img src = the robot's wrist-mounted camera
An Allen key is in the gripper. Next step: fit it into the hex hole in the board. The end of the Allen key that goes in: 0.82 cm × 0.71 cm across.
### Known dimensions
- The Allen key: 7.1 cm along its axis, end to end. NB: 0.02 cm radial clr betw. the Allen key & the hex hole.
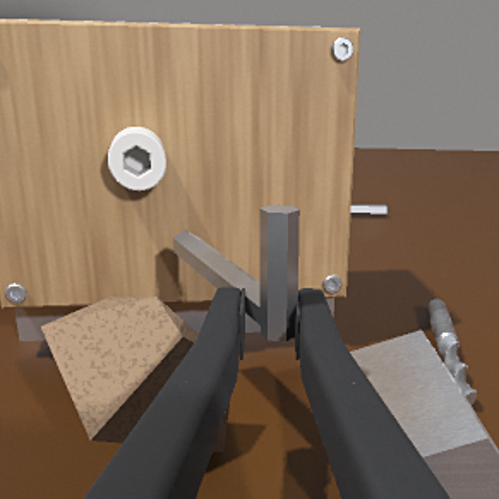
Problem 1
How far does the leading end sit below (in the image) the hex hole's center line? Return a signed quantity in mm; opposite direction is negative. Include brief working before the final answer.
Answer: Leading end at (184, 243), hex hole at (137, 161)
Gap along the axis ≈ 9.7 mm
Pushed straight in, it lands at (183, 235)
Its miss has a component of 74.9 px toward the bottom of the picture
Scale that way ≈ 3.47 px/mm
Offset = 74.9 / 3.47 = 21.6 mm
Answer: 21.6
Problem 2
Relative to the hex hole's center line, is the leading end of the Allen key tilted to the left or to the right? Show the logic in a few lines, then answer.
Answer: Leading end at (184, 243)
50 mm back along its center line: (249, 294)
If it were straight, that would be at (191, 299)
The difference has a component of 58.9 px to the right
At about 4.27 px/mm, that's 58.9 / 4.27 = 13.8 mm
Its tail end leans asin(13.8 / 50) = 16° that way, so its leading end points to the left
Answer: Left
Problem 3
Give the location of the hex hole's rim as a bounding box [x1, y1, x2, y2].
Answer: [123, 146, 150, 176]
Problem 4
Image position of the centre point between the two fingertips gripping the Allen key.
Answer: (269, 309)
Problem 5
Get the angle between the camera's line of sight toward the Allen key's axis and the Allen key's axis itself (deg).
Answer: 22
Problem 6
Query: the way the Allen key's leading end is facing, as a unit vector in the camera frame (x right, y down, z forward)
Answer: [-0.43, -0.42, 0.80]
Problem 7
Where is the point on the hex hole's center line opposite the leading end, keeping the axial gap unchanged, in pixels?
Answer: (136, 167)
